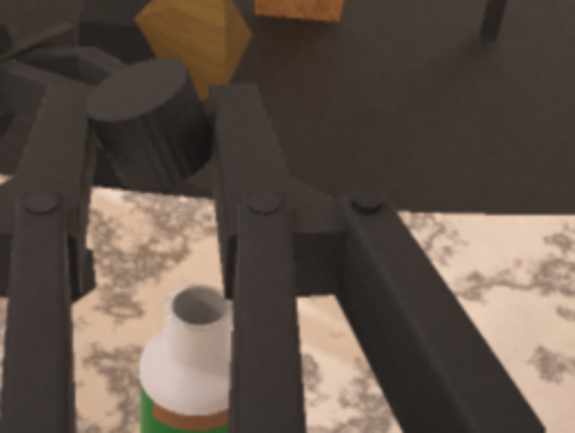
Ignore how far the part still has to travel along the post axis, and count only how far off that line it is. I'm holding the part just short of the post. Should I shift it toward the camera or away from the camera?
I should shift it toward the camera.
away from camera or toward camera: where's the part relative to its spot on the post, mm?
away from camera, 3.3 mm
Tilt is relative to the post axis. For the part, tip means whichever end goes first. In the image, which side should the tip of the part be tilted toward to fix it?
Left
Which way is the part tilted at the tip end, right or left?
Right
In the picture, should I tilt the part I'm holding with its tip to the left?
Yes
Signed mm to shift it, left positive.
-7.1 mm
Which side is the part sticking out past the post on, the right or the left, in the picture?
left
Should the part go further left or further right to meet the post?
right
